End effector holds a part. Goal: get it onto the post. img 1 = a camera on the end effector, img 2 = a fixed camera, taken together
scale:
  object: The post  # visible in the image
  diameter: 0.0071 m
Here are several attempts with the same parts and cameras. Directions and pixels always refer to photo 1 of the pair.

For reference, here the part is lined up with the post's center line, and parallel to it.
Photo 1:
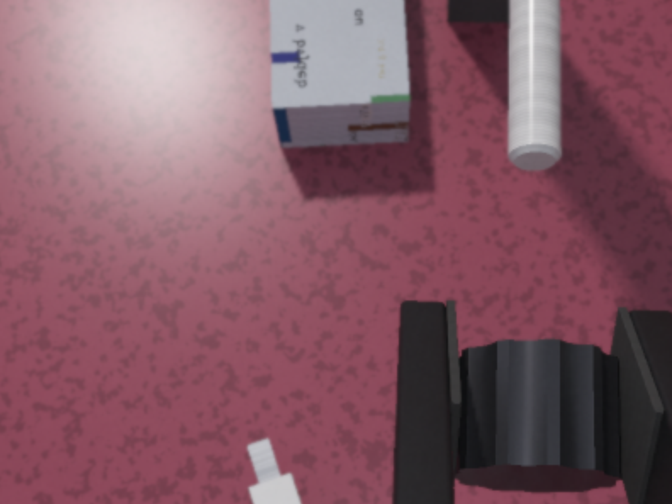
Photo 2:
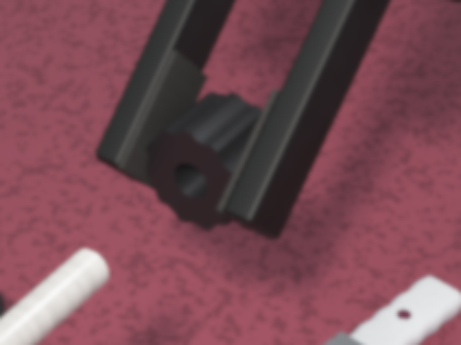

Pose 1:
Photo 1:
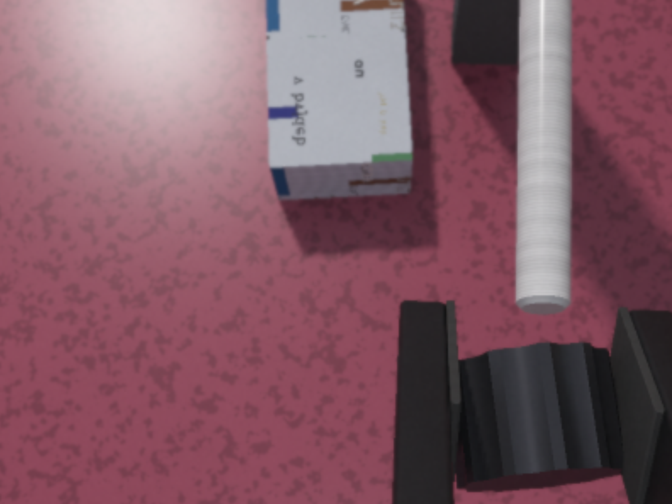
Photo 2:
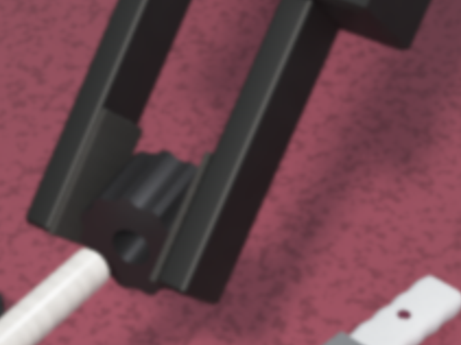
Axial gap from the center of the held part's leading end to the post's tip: 7 mm

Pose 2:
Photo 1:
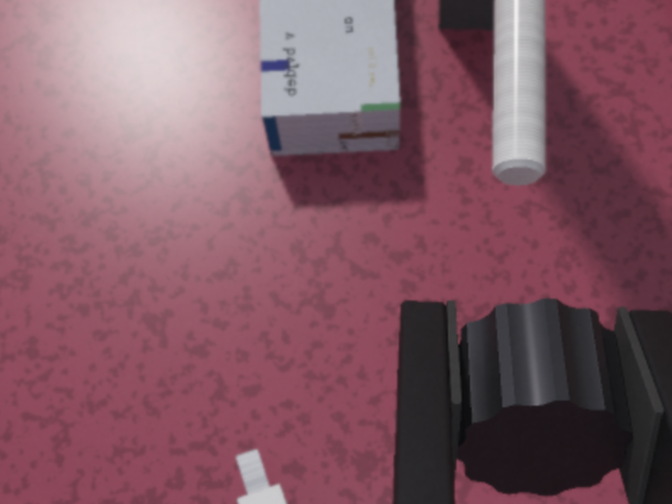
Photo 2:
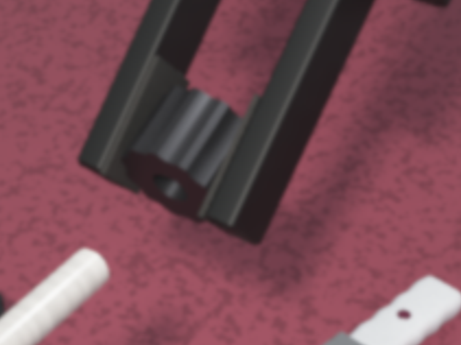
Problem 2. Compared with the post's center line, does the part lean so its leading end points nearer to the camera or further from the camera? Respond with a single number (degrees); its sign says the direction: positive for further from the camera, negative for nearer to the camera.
21.5
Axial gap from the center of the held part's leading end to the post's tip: 25 mm

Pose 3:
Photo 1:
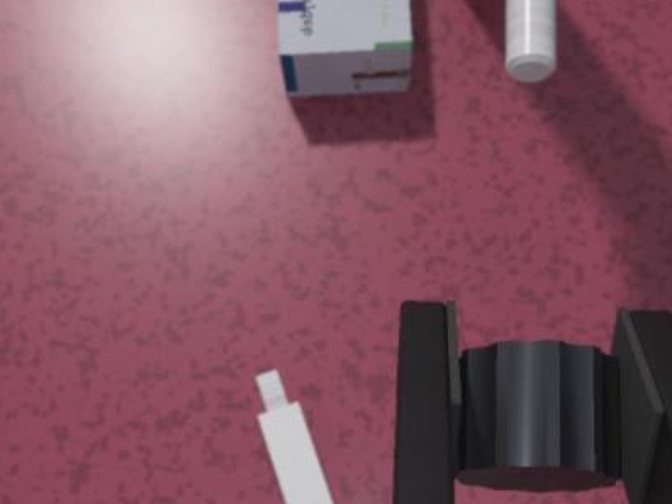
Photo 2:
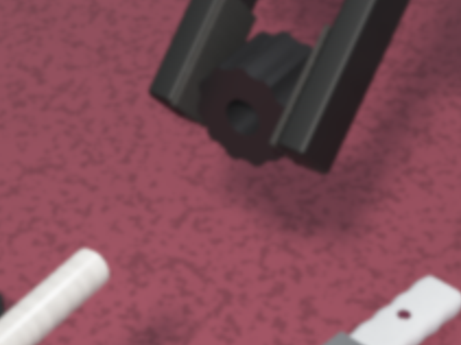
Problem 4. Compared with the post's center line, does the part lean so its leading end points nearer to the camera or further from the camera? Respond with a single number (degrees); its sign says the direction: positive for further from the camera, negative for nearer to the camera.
-0.3
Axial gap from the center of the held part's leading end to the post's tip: 45 mm

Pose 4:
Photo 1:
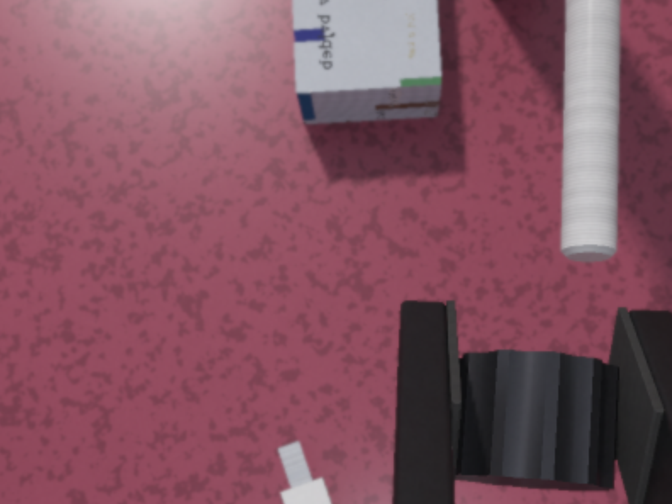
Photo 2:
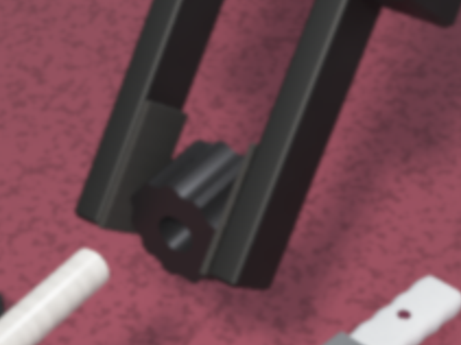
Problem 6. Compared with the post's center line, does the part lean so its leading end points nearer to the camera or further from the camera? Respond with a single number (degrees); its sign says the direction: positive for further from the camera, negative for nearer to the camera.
3.0
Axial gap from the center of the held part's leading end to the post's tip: 14 mm
